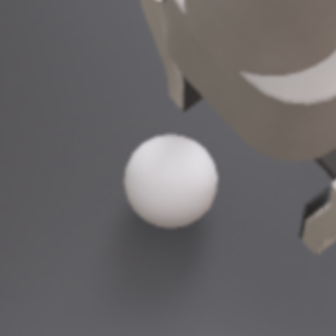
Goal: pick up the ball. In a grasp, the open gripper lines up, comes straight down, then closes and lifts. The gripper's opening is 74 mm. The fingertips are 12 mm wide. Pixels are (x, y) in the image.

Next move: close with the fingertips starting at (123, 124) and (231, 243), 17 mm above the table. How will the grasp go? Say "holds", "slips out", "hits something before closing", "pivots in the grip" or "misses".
holds
